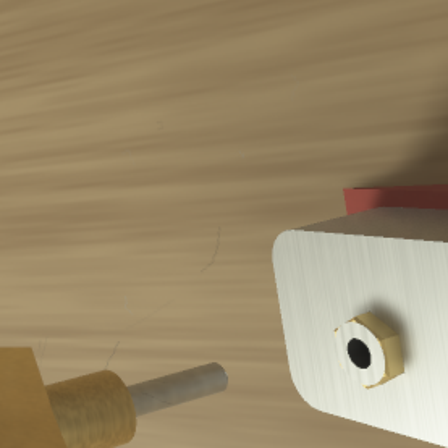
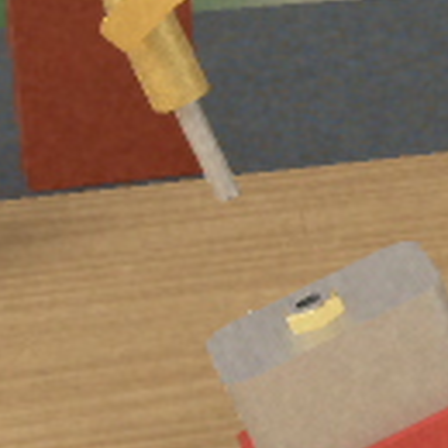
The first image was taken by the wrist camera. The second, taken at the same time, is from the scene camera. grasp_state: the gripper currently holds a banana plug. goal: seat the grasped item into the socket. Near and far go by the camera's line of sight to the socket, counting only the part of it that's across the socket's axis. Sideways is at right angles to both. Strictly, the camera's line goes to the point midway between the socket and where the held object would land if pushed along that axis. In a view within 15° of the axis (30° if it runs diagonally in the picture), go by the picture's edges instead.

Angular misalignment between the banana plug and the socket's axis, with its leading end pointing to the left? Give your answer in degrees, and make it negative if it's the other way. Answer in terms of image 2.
1
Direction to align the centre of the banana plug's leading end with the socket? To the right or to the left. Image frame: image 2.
right
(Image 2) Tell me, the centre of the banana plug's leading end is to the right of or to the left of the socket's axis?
left
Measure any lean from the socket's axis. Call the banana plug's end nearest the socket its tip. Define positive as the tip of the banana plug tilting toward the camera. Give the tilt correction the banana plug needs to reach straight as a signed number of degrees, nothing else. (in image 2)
-2
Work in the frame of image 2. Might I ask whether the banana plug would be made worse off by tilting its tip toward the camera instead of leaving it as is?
Yes
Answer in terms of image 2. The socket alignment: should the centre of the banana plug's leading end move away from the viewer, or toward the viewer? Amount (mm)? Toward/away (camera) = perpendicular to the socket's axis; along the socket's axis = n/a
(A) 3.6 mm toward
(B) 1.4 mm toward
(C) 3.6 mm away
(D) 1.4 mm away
B
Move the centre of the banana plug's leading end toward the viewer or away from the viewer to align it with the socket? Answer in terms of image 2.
toward
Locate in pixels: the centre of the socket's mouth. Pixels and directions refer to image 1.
(359, 353)
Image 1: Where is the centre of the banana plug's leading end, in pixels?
(221, 375)
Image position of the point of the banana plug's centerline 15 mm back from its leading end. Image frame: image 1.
(132, 401)
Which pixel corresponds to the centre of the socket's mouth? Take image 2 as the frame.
(308, 301)
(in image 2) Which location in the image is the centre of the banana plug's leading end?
(229, 196)
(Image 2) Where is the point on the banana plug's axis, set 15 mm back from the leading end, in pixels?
(190, 115)
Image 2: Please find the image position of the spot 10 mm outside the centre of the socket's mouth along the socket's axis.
(283, 250)
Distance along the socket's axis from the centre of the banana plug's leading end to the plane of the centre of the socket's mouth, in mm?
21.8 mm
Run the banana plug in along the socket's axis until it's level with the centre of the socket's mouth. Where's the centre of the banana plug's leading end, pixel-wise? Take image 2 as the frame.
(285, 309)
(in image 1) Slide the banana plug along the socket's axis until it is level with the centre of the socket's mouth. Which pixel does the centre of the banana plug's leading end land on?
(336, 339)
